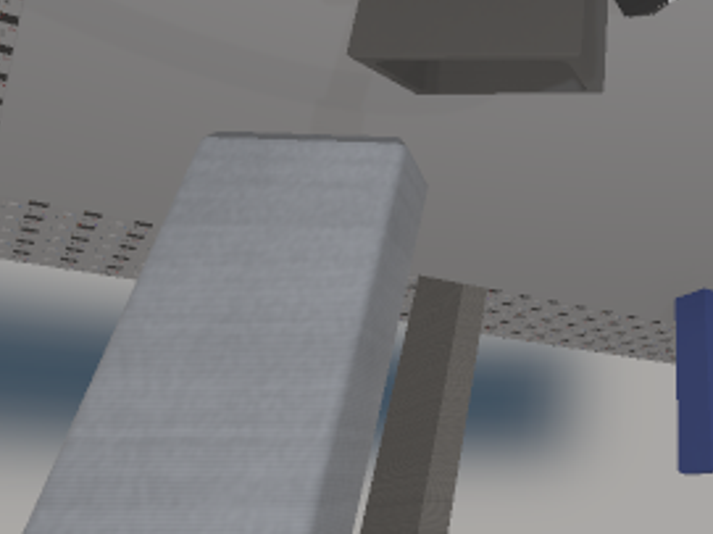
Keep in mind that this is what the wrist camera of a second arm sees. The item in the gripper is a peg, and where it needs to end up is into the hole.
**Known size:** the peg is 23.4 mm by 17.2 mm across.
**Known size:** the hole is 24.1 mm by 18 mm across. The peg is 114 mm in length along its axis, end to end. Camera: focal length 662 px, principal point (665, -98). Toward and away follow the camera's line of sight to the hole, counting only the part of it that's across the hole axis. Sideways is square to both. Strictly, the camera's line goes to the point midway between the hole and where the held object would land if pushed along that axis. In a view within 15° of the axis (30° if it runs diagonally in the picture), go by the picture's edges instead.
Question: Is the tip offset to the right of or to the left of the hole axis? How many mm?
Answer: 18.0 mm left
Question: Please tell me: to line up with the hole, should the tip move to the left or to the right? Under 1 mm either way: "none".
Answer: right
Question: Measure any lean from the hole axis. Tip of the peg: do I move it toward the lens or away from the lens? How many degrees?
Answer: Toward the lens, 12°
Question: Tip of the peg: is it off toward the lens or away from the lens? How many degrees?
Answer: Away from the lens, 12°
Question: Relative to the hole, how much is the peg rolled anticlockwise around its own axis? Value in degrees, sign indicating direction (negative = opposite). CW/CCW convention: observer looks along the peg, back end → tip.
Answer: -8
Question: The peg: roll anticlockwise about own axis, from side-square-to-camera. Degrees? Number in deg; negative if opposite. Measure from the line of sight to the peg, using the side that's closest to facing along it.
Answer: +21
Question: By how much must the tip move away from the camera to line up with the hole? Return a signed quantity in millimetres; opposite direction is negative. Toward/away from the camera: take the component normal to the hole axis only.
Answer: -7.3
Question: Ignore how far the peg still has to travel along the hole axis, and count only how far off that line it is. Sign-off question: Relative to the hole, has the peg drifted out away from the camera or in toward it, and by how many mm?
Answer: Out away from the camera, 7.3 mm
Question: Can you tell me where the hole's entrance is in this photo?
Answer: (488, 77)
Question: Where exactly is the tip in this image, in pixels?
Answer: (326, 156)
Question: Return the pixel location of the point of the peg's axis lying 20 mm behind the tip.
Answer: (265, 344)
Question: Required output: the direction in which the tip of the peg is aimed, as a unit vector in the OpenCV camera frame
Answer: [0.00, -0.76, 0.65]
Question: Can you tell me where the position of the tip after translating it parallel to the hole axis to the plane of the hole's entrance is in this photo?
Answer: (344, 77)
